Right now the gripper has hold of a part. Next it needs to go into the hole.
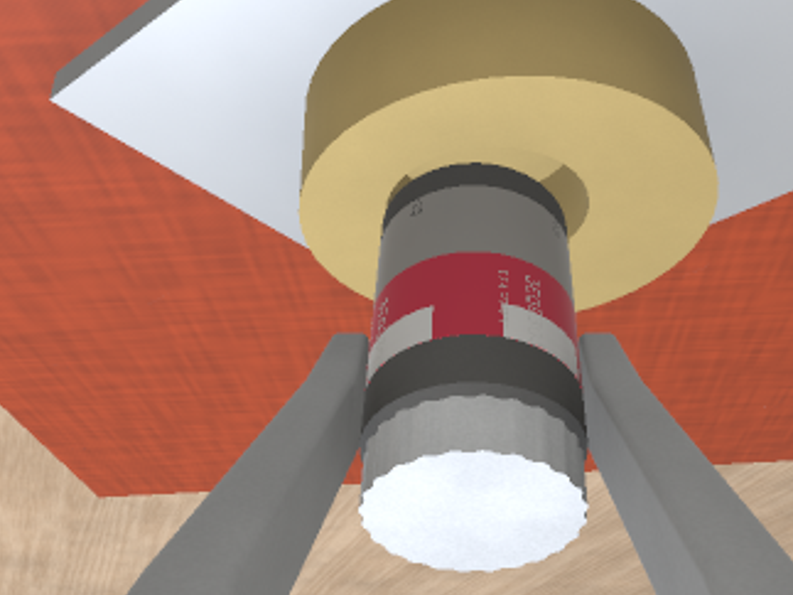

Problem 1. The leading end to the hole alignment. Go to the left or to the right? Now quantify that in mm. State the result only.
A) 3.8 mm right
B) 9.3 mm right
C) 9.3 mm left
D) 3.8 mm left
A
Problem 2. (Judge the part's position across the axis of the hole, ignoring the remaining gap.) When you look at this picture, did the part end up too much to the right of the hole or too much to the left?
left
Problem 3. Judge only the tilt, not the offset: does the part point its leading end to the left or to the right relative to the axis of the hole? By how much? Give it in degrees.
Right, 2 degrees
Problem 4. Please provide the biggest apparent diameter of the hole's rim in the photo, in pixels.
203 px
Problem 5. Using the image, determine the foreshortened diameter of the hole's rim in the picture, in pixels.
119 px
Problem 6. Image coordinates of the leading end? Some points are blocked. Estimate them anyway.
[474, 229]
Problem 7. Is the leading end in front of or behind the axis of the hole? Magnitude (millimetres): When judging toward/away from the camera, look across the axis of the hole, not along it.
In front, 16.6 mm
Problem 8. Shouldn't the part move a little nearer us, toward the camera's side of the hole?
No
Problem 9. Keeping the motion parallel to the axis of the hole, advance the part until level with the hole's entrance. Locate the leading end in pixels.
[471, 175]
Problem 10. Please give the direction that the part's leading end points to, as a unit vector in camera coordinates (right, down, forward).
[0.00, -0.71, 0.71]
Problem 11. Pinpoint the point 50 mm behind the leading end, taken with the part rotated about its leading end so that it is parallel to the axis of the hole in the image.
[484, 417]
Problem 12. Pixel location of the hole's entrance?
[487, 212]
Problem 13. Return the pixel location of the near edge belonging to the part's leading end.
[470, 164]
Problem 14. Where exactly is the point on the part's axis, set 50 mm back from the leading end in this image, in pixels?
[473, 390]
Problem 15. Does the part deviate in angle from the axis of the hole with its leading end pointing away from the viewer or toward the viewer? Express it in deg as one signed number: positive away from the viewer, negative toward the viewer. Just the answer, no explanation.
13
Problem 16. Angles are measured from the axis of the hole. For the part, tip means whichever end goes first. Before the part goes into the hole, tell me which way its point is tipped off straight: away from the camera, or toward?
Away
